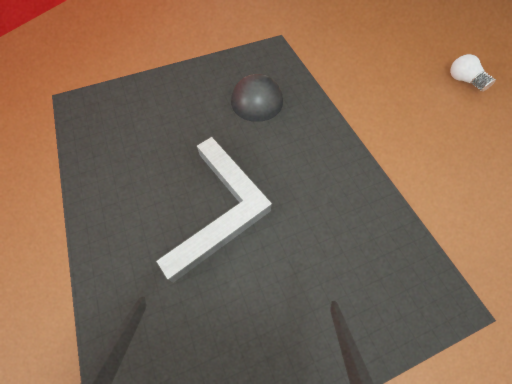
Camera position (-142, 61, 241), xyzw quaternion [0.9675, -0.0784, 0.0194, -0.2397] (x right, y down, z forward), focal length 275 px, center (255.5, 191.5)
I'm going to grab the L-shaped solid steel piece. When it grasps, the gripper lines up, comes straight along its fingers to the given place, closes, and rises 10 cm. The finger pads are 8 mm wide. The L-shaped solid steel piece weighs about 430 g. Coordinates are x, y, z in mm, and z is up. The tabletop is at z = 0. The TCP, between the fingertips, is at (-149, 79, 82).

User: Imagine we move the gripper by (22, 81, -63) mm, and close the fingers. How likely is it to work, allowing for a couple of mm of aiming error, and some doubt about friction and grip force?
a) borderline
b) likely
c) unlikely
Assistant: c

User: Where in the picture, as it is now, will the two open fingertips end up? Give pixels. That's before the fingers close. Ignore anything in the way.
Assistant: (198, 208) and (311, 210)
